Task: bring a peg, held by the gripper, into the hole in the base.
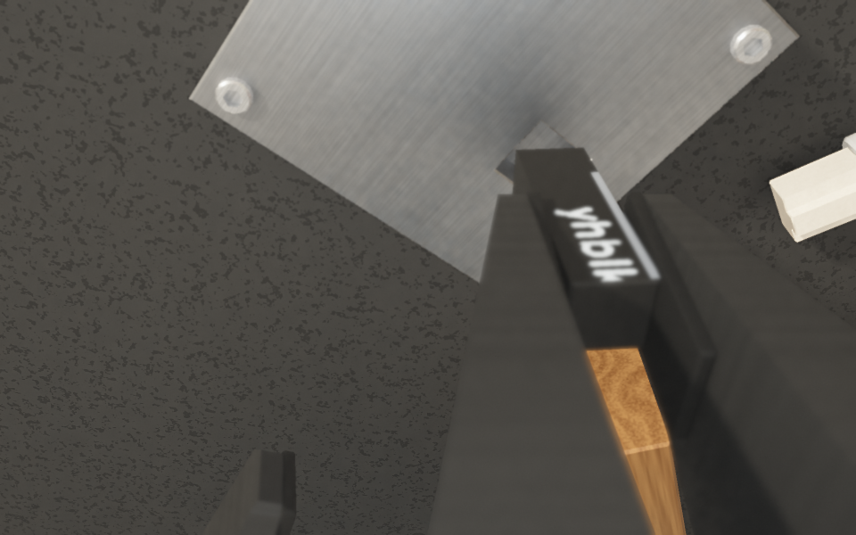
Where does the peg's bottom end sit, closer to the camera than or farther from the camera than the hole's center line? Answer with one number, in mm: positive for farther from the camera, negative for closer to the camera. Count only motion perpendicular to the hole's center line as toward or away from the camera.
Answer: -1.4
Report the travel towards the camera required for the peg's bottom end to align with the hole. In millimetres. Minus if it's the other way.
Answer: -1.4
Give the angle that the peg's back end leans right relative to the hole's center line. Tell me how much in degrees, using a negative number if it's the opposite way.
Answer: 4
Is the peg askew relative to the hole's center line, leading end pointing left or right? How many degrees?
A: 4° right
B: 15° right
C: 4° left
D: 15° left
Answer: C
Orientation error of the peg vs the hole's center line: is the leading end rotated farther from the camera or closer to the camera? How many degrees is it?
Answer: 1° farther
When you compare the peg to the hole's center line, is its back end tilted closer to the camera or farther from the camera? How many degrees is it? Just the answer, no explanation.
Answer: 1° closer
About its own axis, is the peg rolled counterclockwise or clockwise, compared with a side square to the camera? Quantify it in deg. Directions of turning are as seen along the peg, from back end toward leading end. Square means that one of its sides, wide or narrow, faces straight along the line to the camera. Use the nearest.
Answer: 27° clockwise
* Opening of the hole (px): (542, 164)
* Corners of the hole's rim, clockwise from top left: (541, 121), (589, 159), (543, 204), (495, 170)
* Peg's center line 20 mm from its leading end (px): (576, 245)
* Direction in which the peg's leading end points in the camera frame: [-0.08, -0.57, 0.82]
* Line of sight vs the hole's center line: 30°
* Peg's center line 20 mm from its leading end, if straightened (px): (566, 249)
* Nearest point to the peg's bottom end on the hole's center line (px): (548, 185)
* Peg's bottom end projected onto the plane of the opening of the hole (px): (540, 157)
